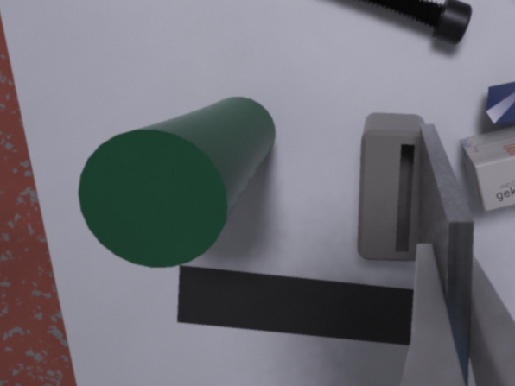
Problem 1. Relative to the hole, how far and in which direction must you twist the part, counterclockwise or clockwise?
Twist it 3° clockwise.
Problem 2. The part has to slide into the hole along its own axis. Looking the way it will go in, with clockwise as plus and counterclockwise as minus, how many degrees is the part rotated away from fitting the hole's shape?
-3°
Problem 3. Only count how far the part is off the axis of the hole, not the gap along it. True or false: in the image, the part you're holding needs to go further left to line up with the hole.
True
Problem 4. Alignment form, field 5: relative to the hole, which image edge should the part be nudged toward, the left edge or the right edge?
Left edge
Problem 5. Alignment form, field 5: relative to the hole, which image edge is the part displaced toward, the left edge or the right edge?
Right edge
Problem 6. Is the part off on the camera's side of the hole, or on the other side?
the camera's side
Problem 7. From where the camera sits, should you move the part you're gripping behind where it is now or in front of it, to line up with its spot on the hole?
Behind
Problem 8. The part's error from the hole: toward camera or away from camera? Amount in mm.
Toward camera, 9.9 mm.
